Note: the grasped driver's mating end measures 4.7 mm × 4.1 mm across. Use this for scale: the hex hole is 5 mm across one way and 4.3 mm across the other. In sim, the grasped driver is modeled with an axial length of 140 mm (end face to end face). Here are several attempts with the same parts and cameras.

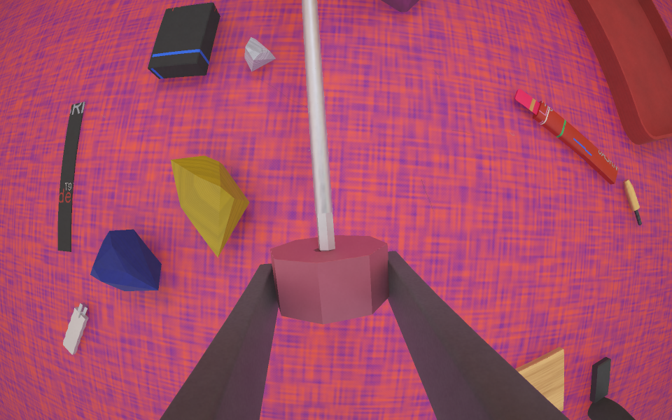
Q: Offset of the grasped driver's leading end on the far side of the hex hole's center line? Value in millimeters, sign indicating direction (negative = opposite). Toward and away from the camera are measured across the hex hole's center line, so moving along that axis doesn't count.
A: -2

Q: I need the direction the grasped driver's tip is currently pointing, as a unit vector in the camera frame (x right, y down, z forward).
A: [0.08, 1.00, 0.04]

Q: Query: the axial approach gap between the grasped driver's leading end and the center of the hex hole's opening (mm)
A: 0

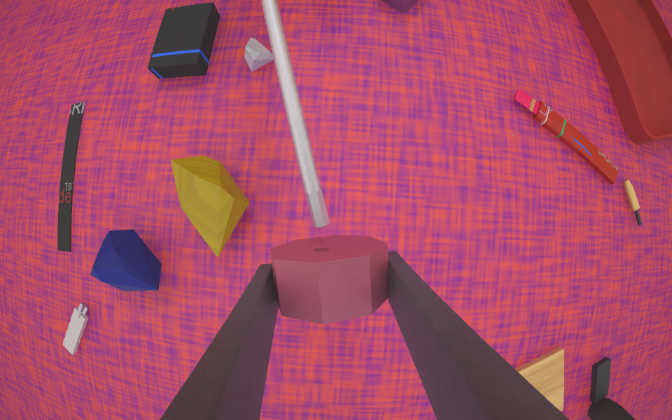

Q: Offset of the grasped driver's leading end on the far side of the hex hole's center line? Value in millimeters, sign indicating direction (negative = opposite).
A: 3

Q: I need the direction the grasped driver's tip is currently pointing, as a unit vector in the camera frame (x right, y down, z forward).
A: [0.23, 0.96, 0.14]

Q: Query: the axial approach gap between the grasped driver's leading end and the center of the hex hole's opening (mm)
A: 6

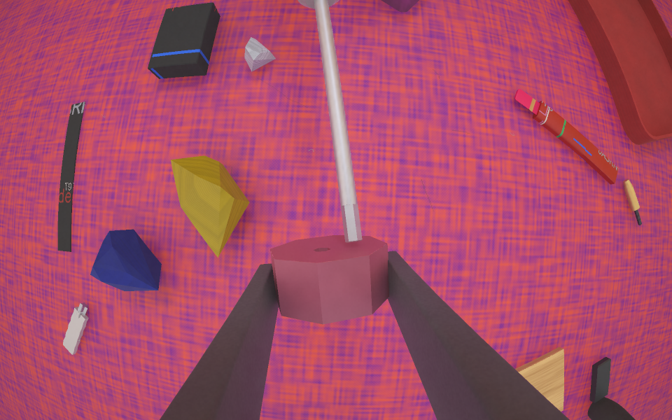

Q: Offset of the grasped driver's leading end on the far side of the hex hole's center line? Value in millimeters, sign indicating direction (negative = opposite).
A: -1

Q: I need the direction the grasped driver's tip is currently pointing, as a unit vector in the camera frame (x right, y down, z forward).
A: [0.12, 0.99, -0.09]

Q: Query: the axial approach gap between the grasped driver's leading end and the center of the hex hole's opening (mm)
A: 2

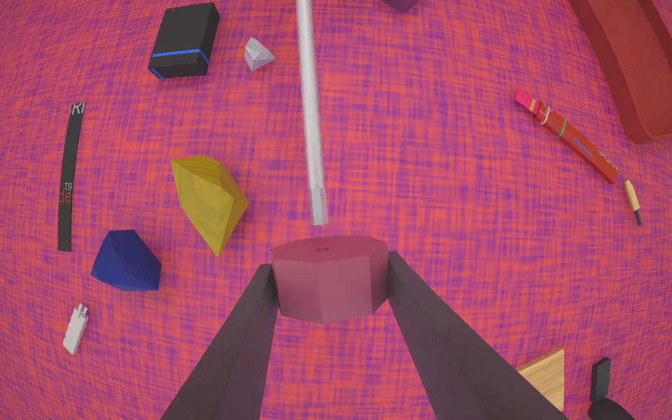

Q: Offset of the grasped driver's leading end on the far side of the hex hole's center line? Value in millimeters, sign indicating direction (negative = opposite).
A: 0

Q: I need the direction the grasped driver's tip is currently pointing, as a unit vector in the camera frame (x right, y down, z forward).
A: [0.08, 0.99, 0.10]

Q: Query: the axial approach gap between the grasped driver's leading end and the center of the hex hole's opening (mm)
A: 7

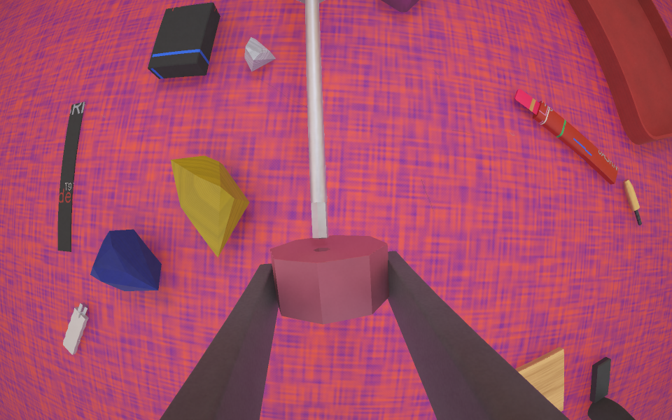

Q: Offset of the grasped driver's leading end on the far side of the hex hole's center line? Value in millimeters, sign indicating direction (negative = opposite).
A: 2

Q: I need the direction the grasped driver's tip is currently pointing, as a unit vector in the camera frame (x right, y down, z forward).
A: [0.05, 1.00, -0.04]

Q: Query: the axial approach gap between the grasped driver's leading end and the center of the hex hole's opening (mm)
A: 3

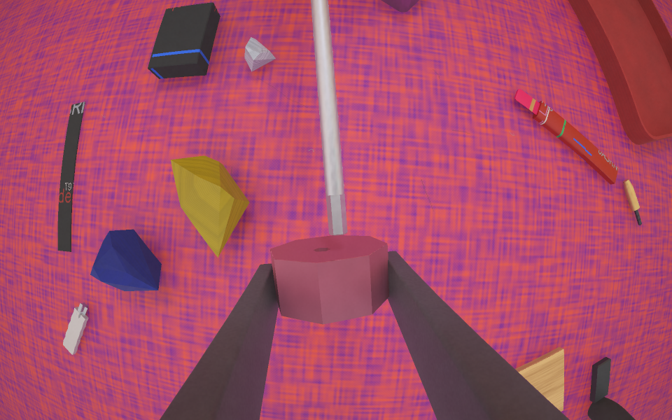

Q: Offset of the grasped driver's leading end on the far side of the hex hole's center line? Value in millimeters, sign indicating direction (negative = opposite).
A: -6

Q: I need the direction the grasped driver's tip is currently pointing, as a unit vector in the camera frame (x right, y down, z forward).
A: [0.08, 0.99, 0.09]

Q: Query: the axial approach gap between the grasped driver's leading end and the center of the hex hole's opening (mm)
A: 5

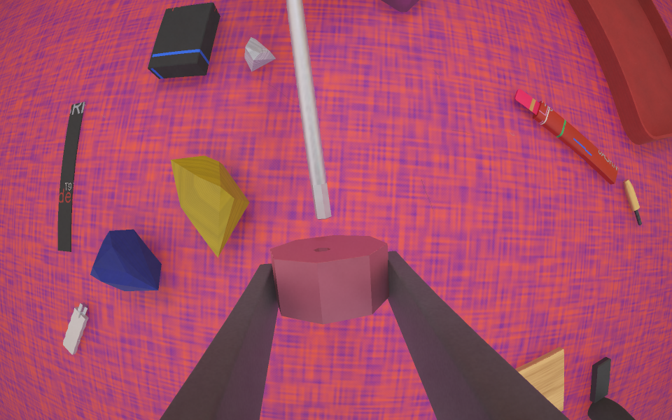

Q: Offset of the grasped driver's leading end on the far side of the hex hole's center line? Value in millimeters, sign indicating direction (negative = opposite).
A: 5

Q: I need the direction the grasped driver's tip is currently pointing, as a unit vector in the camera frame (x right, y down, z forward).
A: [0.13, 0.97, 0.22]

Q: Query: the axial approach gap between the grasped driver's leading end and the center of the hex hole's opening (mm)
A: 8

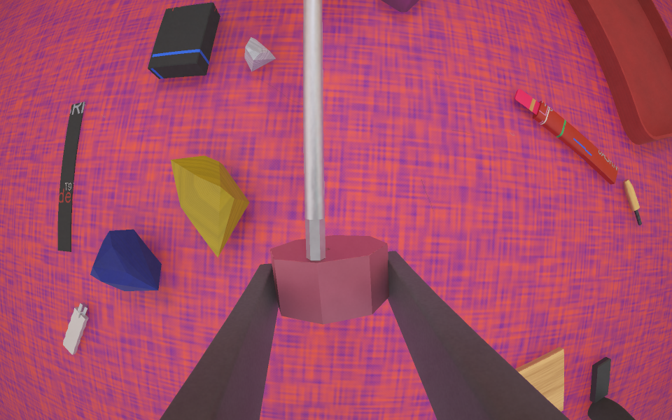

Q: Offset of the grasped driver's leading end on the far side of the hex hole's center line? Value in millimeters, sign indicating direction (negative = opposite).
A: -11

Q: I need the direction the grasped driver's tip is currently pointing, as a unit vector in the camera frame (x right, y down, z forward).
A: [0.01, 0.99, 0.14]

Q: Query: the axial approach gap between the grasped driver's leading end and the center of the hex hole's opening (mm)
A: 0
